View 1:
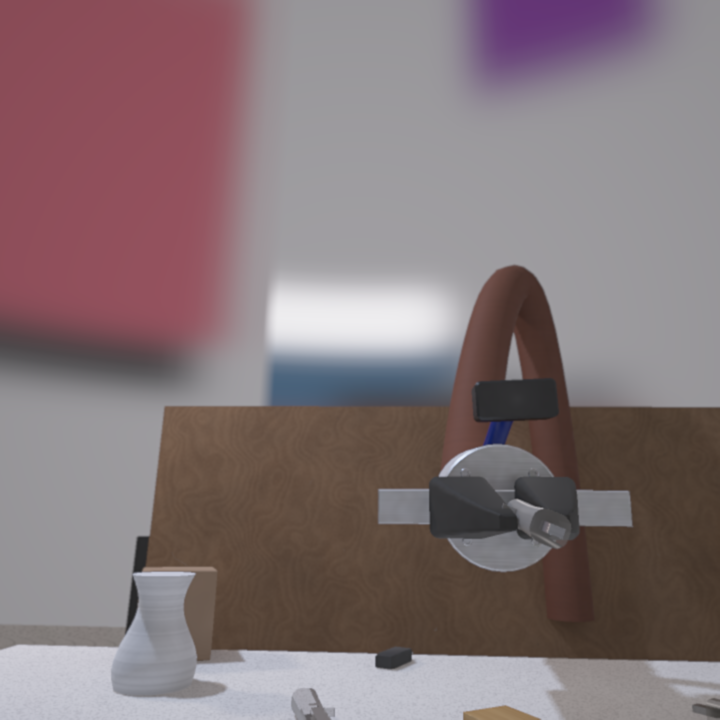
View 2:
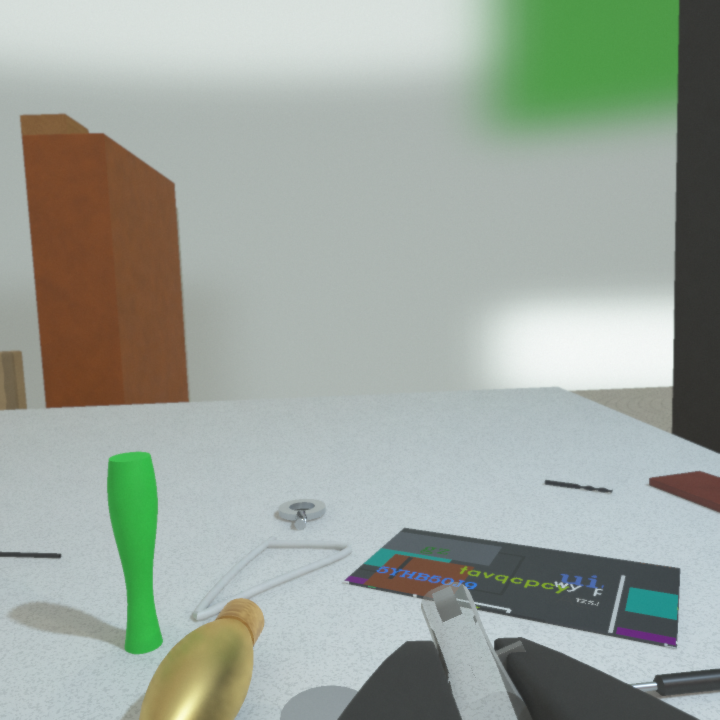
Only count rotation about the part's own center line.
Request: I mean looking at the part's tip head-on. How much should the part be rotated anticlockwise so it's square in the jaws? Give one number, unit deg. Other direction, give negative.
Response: 22
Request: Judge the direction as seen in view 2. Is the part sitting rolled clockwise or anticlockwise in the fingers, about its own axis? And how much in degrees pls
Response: Anticlockwise, 22°
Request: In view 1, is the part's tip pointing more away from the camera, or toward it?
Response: Toward
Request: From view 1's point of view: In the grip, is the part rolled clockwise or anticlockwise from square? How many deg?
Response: Clockwise, 22°
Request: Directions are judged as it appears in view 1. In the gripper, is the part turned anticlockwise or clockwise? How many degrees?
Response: Clockwise, 22°
